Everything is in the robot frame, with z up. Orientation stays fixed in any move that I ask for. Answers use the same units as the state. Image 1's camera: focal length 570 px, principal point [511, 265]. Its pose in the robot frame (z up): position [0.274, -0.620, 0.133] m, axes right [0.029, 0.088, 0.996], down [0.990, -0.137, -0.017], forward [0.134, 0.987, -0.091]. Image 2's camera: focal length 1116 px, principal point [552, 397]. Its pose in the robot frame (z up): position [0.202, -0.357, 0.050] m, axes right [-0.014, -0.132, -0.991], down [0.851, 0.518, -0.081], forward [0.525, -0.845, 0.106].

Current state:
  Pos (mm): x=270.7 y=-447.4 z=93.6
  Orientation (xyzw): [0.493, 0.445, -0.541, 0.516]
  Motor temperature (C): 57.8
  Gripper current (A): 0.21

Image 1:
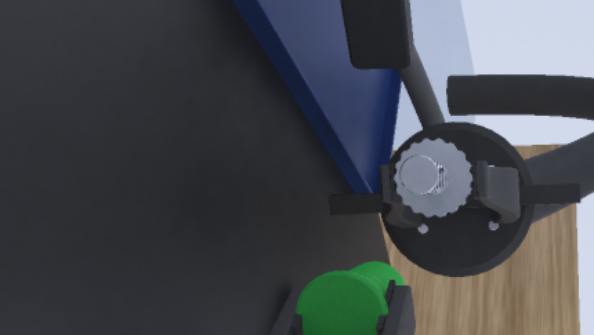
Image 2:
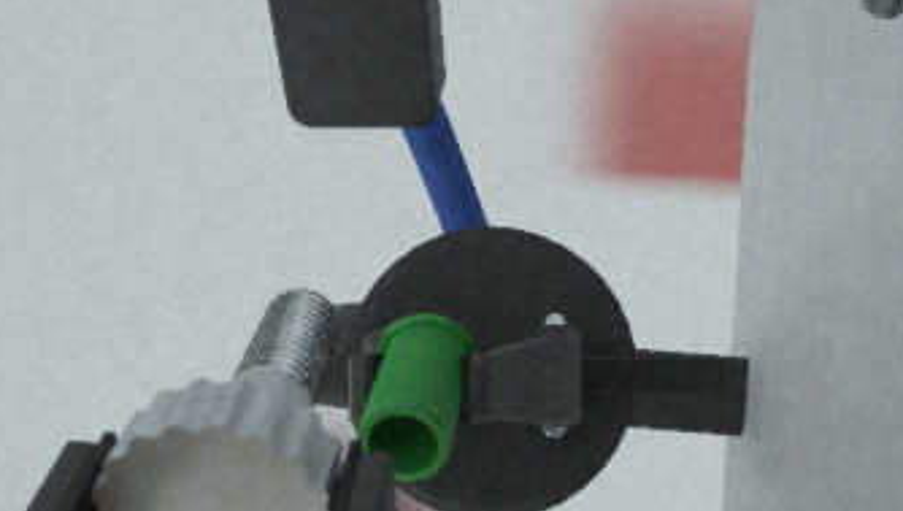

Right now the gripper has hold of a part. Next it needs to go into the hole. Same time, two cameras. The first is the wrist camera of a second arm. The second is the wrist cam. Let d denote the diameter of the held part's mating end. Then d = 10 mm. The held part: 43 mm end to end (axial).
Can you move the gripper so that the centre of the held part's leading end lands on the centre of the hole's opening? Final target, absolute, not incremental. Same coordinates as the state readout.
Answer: x=297.5 y=-459.6 z=85.1
